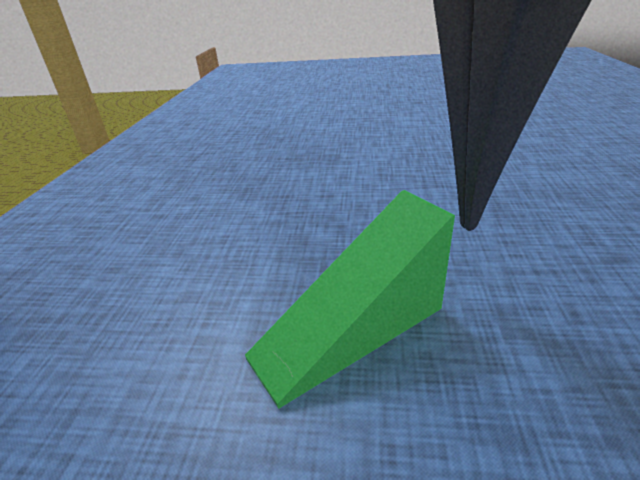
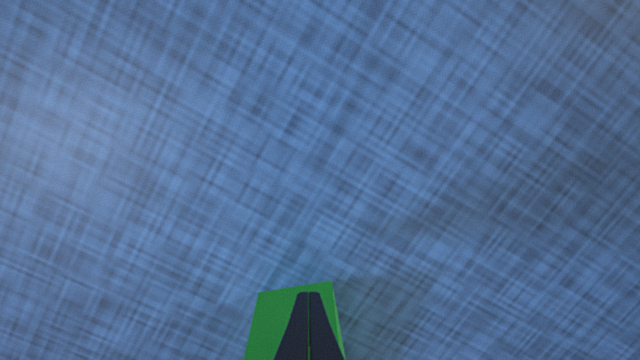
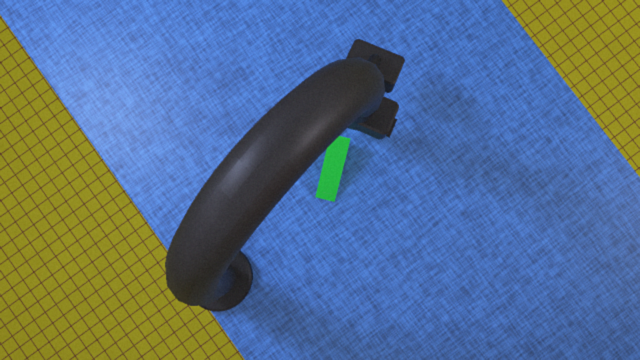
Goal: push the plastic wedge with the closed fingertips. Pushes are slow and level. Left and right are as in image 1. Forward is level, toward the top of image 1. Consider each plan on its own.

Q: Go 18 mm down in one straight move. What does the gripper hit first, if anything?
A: Nothing

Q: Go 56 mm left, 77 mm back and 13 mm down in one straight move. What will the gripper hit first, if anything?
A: The plastic wedge

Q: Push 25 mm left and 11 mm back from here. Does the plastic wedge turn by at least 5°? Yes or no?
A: No

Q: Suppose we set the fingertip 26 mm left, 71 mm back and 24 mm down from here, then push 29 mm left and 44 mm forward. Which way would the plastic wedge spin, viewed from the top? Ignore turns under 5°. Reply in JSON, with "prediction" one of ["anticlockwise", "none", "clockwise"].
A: {"prediction": "clockwise"}

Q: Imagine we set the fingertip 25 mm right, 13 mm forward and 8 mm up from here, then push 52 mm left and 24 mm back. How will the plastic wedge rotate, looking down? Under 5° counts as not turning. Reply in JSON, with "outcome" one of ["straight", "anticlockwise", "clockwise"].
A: {"outcome": "straight"}

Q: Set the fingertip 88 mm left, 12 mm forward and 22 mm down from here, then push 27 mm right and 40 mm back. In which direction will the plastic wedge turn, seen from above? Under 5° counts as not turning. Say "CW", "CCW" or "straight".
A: CCW

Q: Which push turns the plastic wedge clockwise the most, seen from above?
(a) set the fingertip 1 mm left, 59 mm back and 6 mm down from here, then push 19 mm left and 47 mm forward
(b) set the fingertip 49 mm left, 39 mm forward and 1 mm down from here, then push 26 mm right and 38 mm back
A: (b)

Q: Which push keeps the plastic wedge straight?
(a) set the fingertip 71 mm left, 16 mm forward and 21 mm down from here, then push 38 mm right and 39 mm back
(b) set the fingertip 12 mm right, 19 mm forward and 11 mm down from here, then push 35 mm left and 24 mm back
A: (b)

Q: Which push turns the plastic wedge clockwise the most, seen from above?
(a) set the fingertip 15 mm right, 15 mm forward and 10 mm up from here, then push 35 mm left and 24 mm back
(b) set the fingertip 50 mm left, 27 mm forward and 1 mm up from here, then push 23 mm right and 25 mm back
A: (b)
